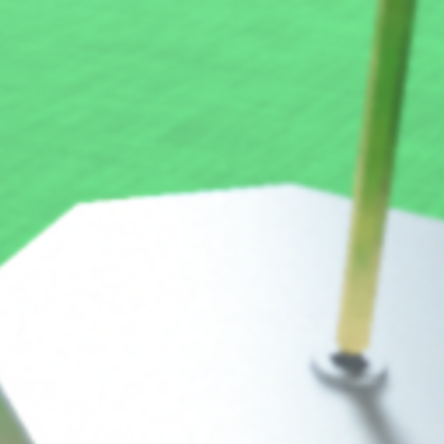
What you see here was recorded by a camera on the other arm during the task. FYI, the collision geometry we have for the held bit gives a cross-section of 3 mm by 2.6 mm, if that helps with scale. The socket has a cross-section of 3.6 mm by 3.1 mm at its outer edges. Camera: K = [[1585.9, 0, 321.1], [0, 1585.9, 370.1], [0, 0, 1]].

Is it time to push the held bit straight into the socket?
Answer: Yes. It's lined up and straight, so guide it straight in.

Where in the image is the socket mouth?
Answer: x=349, y=360

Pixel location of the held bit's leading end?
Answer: x=351, y=346

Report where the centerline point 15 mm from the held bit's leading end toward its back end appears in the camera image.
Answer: x=373, y=183

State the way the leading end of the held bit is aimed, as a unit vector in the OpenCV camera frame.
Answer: [-0.11, 0.86, 0.50]

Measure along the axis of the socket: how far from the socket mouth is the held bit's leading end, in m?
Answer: 0.0014 m

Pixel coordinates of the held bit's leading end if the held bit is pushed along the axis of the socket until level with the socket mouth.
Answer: x=349, y=360
